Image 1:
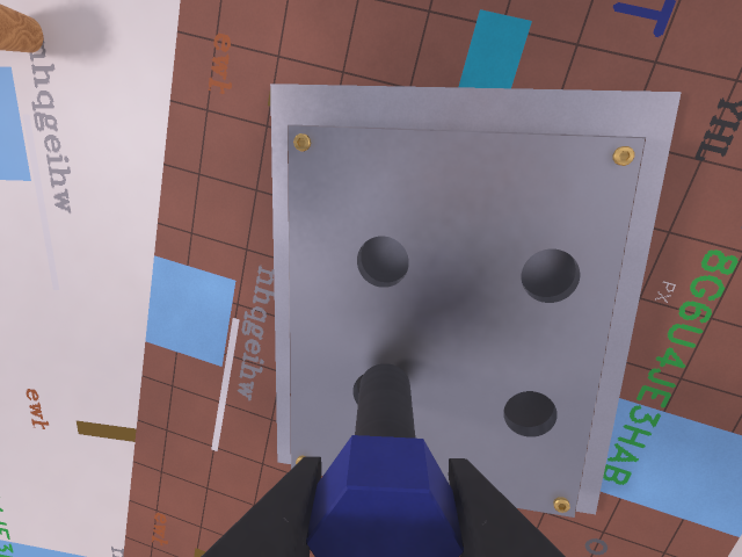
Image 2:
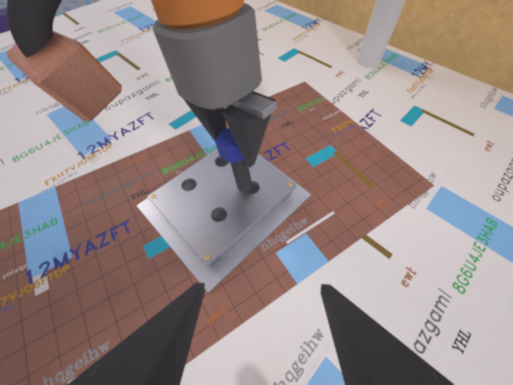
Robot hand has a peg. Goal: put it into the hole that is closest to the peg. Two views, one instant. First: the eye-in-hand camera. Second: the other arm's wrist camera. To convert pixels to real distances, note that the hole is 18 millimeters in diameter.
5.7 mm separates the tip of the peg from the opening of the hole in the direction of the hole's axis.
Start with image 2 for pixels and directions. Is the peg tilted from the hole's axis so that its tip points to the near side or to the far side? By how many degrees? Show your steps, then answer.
Tip at (245, 186)
50 mm back along its center line: (236, 153)
If it were straight, that would be at (242, 157)
The difference has a component of 4.9 px to the far side
At about 0.79 px/mm, that's 4.9 / 0.79 = 6.2 mm
Its tail end leans asin(6.2 / 50) = 7° that way, so its tip points to the near side
Final answer: Near side, 7°
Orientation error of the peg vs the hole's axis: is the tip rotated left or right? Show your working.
Tip at (245, 186)
50 mm back along its center line: (236, 153)
If it were straight, that would be at (242, 157)
The difference has a component of 5.7 px left
At about 1.03 px/mm, that's 5.7 / 1.03 = 5.5 mm
Its tail end leans asin(5.5 / 50) = 6° that way, so its tip points right
Final answer: Right
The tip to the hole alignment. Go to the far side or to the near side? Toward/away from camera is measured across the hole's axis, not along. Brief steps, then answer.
Image 2: tip at (245, 186), hole at (252, 187)
Image 1: tip at (385, 383), hole at (376, 393)
Let g be the gap along the axis, d the offset away from image 2's camera, and s the offset to the right in image 2
s ≈ -8.3 mm
In image 2 it looks 1.1 mm out along the axis: 0.55 g + 0.84 d + 0.02 s = 1.1
In image 1 it looks 1.5 mm across the axis (right is positive): 0.91 d - 0.42 s = 1.5
Solving: g = 5.6 mm, d = -2.2 mm
Final answer: Far side
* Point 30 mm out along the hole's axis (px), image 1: (358, 441)
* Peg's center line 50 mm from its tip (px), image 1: (384, 479)
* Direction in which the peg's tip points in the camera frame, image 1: [0.02, -0.27, 0.96]
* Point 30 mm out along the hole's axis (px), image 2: (251, 171)
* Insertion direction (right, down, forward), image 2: [0.00, 0.53, 0.85]
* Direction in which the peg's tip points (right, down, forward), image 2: [0.12, 0.62, 0.77]
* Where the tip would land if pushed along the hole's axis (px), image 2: (245, 189)
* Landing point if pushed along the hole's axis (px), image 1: (387, 376)
